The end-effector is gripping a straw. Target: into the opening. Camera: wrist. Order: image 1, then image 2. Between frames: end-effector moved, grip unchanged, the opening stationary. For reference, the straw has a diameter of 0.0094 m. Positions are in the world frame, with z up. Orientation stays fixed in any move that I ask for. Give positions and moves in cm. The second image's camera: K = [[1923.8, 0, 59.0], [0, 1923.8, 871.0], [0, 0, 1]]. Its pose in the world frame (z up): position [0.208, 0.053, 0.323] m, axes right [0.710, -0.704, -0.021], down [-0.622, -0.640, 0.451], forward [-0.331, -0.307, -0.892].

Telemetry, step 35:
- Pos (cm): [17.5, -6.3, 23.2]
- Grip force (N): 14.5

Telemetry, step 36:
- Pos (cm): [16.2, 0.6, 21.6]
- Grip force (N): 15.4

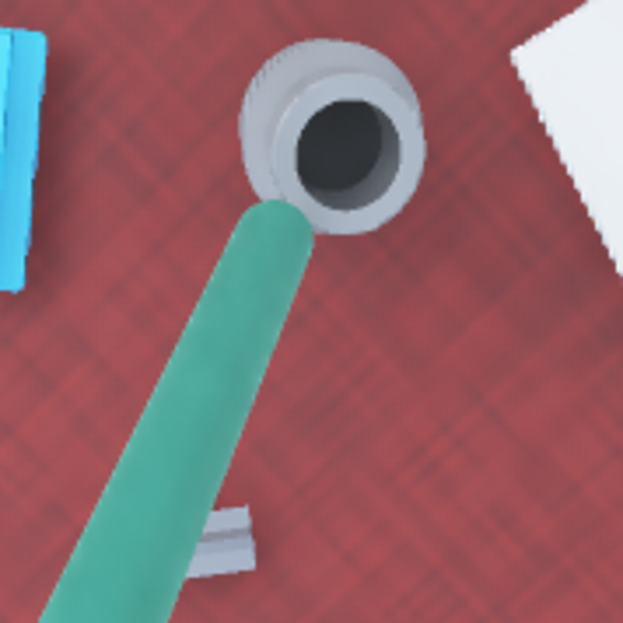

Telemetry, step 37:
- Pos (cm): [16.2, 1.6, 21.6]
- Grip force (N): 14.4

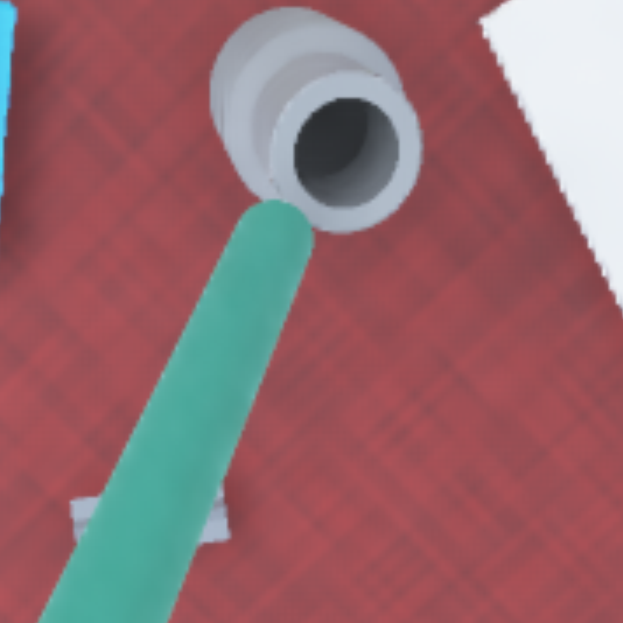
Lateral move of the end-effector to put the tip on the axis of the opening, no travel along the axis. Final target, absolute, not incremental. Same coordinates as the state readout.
[17.4, 1.7, 21.6]
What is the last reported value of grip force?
14.4 N
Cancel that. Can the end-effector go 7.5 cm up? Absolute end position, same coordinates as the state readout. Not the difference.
[16.2, 1.6, 29.1]
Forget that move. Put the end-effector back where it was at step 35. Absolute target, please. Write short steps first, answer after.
Now at [16.2, 1.6, 21.6]
Move by [1.3, -7.9, 1.6]
x: 16.2 + 1.3 = 17.5
y: 1.6 - 7.9 = -6.3
z: 21.6 + 1.6 = 23.2
=> [17.5, -6.3, 23.2]
